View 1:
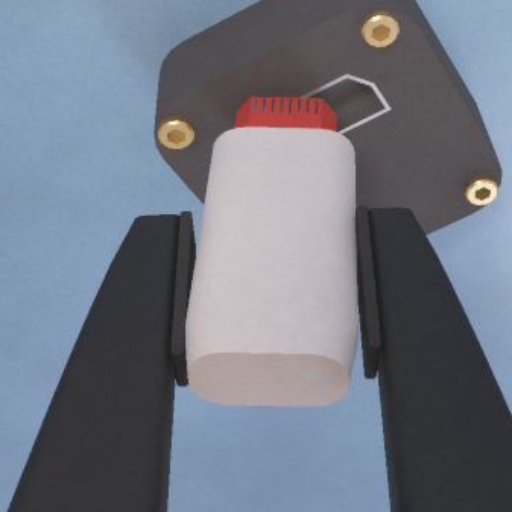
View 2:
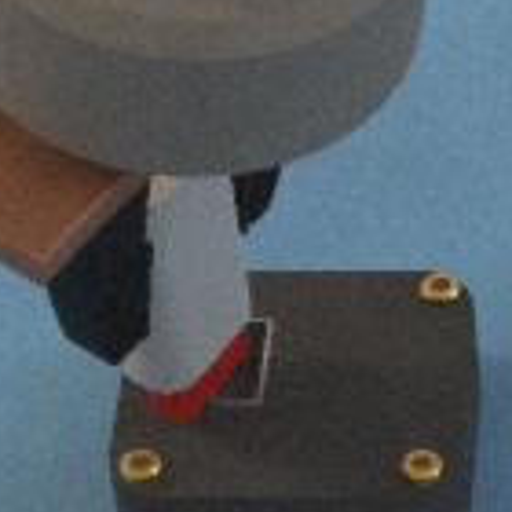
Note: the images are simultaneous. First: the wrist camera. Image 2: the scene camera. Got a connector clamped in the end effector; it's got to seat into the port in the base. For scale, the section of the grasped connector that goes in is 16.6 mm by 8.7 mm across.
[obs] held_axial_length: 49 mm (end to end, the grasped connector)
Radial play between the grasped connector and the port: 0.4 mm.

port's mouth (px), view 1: (328, 111)
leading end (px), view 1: (286, 116)
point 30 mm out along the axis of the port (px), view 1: (350, 241)
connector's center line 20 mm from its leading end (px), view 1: (280, 206)
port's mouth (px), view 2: (231, 361)
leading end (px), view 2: (194, 376)
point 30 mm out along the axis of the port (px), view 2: (211, 212)
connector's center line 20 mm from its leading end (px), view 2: (179, 290)
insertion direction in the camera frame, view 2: [0.07, 0.75, 0.66]
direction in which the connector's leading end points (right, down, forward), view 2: [0.07, 0.66, 0.75]
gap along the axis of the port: 2 mm
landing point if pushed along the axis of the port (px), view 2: (196, 387)
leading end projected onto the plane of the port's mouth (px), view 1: (285, 107)
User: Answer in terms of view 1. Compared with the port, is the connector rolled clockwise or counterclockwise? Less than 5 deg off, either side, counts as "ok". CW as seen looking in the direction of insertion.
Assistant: clockwise
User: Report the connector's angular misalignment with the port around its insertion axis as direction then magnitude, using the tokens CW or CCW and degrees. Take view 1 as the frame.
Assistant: CW 30
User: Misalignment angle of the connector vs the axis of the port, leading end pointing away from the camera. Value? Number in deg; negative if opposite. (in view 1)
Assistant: -3
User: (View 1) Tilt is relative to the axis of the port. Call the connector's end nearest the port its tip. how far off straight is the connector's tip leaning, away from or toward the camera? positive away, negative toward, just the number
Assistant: -3°
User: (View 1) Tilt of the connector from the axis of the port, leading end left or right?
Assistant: right
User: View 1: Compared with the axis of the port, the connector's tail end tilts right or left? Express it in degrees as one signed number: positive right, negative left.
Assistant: -7
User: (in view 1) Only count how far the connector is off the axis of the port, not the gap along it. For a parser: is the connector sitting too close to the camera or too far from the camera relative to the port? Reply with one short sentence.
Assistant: It is too close to the camera.
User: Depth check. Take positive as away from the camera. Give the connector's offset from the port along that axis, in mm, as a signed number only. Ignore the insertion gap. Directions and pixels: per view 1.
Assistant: -2
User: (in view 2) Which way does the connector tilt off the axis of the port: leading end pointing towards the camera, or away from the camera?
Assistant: away
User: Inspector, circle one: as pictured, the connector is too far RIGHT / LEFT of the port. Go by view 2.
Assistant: Left
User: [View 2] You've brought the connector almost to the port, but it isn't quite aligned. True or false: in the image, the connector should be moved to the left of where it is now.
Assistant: False
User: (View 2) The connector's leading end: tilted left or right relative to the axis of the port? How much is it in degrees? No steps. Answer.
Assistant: 1 deg right
